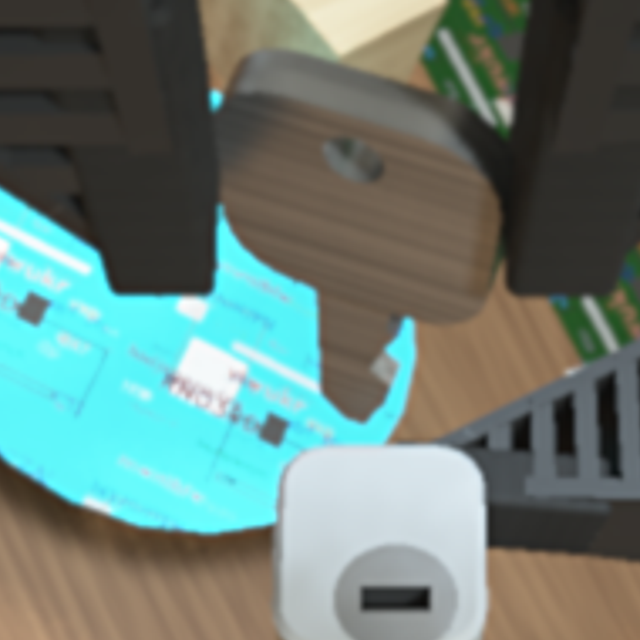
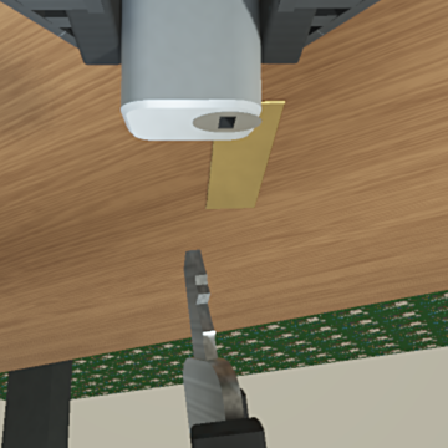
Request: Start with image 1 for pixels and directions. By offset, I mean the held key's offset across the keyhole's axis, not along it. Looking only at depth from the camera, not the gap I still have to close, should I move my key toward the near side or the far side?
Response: Toward the near side.

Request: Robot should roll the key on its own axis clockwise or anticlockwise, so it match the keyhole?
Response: anticlockwise

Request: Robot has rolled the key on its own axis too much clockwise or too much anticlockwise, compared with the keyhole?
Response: clockwise

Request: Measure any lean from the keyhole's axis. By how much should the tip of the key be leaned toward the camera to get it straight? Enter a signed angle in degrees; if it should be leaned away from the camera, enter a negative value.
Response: 7°

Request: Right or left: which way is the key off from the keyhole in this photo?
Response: It's off to the left.

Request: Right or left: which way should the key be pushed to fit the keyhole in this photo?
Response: It should be pushed to the right.

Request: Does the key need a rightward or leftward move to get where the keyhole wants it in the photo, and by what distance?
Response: Rightward, 3.5 mm

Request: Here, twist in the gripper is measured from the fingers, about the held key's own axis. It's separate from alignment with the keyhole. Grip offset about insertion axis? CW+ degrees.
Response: +20°

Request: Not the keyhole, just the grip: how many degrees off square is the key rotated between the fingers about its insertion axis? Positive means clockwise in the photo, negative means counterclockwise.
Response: 20°
